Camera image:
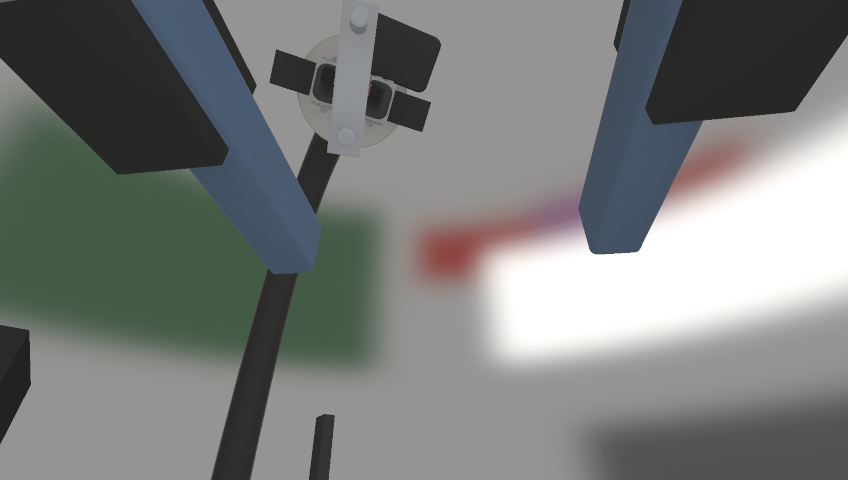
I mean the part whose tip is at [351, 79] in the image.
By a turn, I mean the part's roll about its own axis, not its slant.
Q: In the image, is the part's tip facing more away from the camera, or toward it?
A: toward
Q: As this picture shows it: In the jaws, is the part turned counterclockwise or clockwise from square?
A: counterclockwise
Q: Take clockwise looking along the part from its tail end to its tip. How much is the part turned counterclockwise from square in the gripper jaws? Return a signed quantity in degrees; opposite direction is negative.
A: -7.7
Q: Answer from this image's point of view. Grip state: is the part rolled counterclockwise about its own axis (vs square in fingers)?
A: yes
